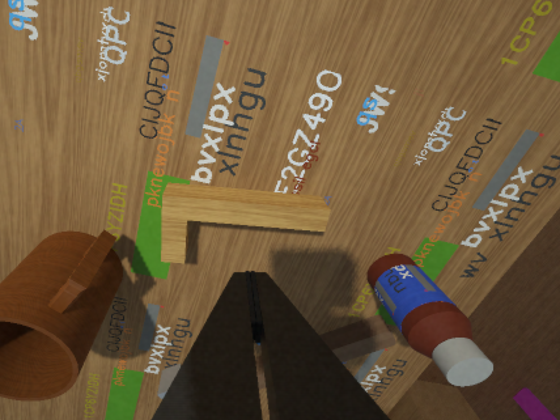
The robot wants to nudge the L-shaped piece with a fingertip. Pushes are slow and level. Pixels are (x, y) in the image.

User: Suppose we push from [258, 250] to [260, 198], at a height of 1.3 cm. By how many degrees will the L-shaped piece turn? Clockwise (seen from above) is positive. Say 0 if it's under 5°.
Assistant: -20
